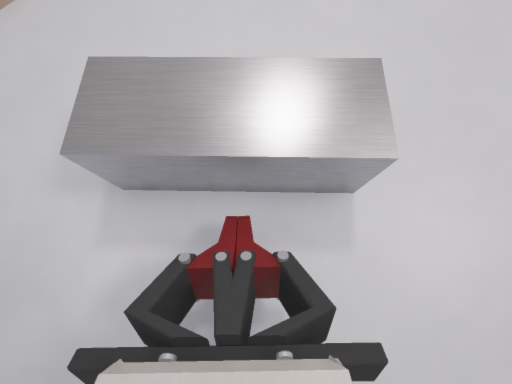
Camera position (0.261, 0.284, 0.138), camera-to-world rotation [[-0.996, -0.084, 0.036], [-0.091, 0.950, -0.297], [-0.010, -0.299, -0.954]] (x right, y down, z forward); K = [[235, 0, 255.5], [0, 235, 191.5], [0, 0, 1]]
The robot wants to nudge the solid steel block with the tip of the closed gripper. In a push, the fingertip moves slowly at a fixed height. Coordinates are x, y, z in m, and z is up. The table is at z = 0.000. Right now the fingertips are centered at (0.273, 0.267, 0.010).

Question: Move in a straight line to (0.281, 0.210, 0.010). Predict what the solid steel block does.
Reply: It slides along with almost no turn.

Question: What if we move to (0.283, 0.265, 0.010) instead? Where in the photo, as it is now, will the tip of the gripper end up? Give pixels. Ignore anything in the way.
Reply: (222, 225)

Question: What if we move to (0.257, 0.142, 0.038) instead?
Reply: (287, 14)

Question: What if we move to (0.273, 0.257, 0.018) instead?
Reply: (240, 210)
